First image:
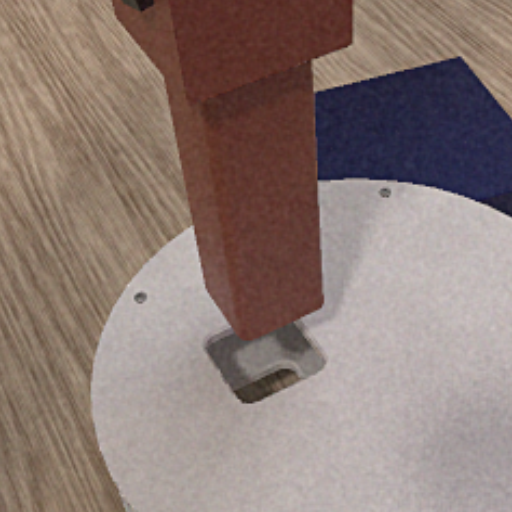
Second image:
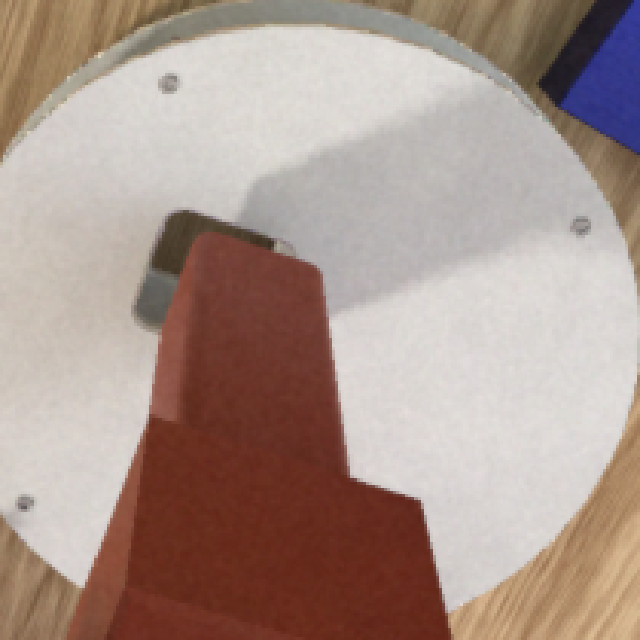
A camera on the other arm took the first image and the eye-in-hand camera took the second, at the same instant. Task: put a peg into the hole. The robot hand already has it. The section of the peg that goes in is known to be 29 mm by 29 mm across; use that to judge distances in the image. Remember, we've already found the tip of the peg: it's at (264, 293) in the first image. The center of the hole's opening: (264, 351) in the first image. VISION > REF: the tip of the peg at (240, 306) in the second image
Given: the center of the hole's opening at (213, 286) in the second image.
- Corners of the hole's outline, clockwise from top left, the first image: (200, 339), (283, 301), (330, 363), (243, 406)
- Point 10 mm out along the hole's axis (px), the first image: (261, 331)
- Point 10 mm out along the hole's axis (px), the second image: (212, 304)
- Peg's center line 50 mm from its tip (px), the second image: (239, 428)
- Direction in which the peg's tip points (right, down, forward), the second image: [0.03, -0.38, 0.92]
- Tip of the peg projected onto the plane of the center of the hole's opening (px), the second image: (241, 270)
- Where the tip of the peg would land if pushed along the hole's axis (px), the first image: (268, 333)

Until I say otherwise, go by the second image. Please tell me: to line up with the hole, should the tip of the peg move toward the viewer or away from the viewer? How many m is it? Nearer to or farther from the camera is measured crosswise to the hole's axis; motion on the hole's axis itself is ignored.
Away, 0.0041 m

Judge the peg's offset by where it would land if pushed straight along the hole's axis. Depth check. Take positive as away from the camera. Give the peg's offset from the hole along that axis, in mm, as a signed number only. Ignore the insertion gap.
-4.1

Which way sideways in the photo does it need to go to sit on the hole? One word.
left
